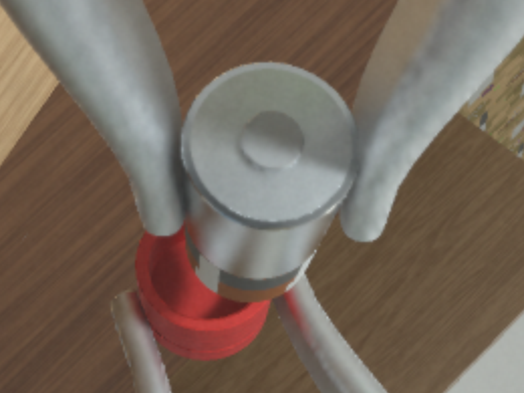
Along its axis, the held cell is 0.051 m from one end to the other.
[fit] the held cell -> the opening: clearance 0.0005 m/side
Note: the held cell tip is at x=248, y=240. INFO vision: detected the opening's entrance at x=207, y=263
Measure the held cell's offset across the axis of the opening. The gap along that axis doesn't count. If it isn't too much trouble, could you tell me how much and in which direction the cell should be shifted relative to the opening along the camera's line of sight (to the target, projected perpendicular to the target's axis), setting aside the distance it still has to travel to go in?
3 mm away from the camera
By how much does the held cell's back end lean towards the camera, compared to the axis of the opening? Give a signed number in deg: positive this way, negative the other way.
9.3
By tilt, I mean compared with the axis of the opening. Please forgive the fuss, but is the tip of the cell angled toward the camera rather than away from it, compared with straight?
No
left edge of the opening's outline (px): x=148, y=256
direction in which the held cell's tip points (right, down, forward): [-0.08, 0.21, 0.97]
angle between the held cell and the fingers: 8.9°
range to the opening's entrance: 18.6 cm
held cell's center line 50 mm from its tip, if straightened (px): x=274, y=93
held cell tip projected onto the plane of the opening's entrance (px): x=242, y=280
